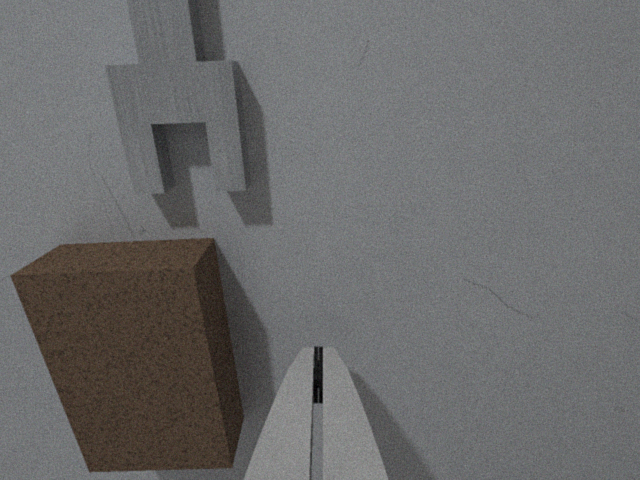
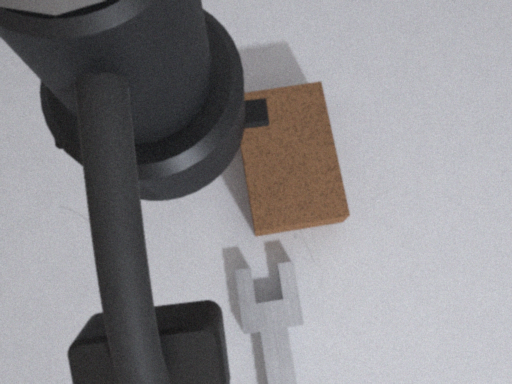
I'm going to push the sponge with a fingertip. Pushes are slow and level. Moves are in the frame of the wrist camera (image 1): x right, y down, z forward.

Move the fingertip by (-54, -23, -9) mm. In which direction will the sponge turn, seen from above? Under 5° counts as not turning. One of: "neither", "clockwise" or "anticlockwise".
anticlockwise
